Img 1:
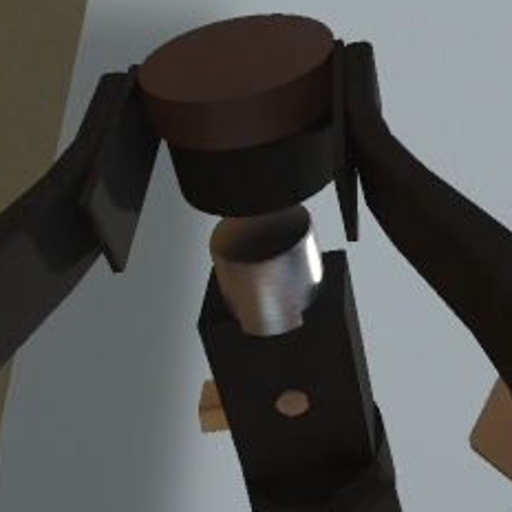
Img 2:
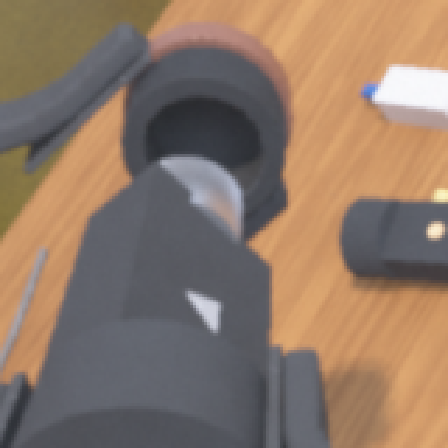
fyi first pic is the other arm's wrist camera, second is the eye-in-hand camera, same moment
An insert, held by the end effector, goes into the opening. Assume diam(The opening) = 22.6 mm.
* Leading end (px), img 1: [260, 228]
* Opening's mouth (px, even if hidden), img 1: [264, 166]
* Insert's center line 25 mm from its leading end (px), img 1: [285, 326]
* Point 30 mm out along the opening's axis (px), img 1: [292, 287]
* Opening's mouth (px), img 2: [204, 153]
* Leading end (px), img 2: [189, 202]
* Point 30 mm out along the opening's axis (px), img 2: [192, 235]
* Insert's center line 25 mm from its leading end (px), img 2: [177, 277]
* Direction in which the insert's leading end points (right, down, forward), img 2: [-0.11, -0.60, 0.79]
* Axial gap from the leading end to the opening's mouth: 10.3 mm
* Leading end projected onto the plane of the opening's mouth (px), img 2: [193, 176]
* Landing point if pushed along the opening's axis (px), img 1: [249, 183]
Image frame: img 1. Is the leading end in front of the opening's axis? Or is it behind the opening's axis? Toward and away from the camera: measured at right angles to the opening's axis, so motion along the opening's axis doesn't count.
In front
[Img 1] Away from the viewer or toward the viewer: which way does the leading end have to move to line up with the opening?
Away
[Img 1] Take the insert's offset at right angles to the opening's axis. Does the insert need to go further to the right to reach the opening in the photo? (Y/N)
Y
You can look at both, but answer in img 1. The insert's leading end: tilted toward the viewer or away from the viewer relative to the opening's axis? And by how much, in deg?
0.0°
